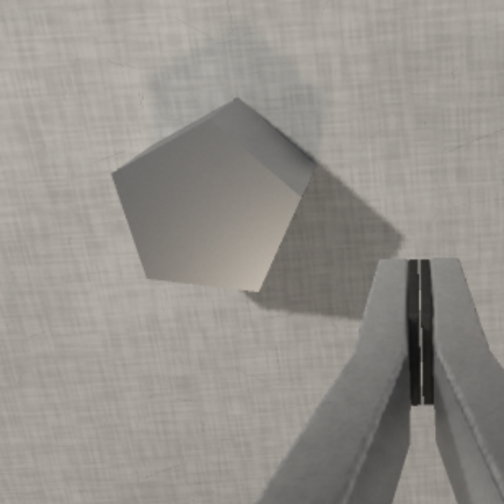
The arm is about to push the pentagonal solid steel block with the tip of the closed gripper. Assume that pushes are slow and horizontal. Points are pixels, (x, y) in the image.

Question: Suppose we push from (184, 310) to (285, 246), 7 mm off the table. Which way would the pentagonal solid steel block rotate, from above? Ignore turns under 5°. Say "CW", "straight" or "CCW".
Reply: CCW
